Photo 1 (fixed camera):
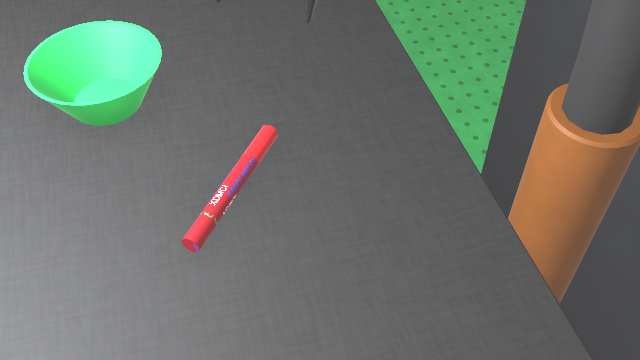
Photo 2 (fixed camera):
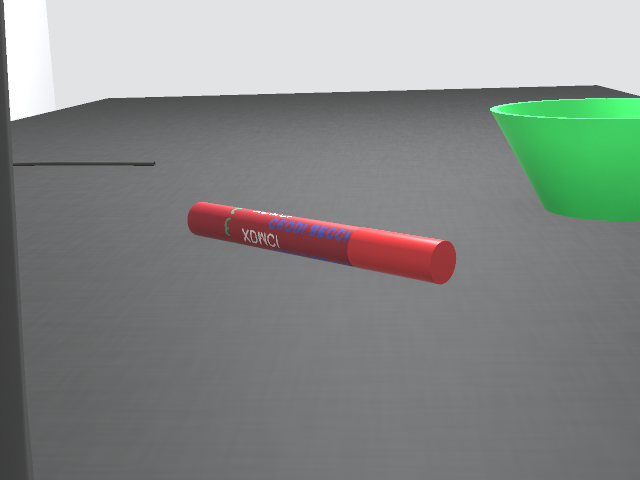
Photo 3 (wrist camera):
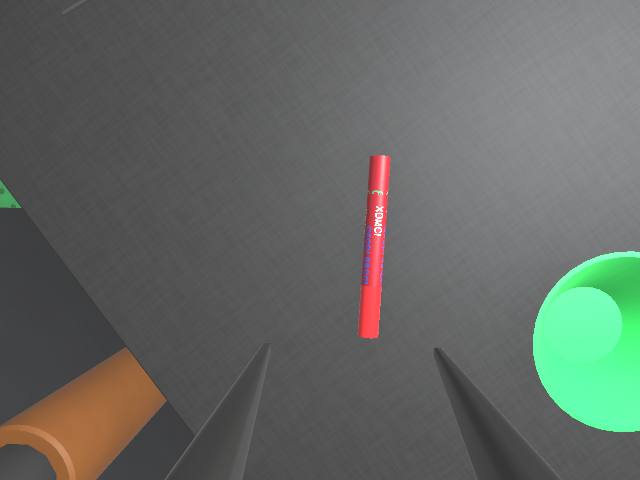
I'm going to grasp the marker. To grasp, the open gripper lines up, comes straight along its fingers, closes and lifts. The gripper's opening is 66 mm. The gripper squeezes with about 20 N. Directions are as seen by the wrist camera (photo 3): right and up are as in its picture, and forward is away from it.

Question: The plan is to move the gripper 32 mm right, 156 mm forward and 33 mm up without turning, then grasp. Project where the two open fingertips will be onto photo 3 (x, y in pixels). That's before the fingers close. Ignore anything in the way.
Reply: (335, 253) and (419, 255)

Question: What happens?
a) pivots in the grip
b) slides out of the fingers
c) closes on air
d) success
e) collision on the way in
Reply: d
